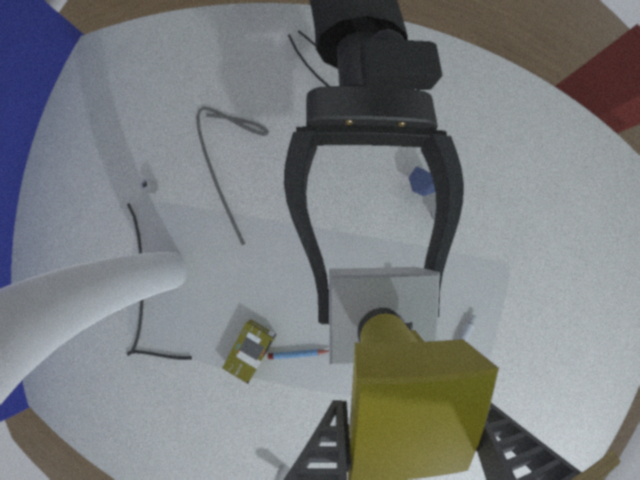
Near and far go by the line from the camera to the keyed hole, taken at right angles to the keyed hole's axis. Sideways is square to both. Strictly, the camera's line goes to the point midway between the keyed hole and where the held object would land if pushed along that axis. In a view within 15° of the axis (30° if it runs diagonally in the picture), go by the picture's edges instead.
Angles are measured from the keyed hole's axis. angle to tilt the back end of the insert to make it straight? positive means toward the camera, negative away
-2°
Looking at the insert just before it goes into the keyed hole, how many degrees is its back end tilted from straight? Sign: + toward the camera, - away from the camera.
+2°
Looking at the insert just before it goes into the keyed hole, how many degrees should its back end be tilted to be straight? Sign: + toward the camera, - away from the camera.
-2°
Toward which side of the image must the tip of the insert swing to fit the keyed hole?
Left
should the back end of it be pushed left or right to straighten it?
right
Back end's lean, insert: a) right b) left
b
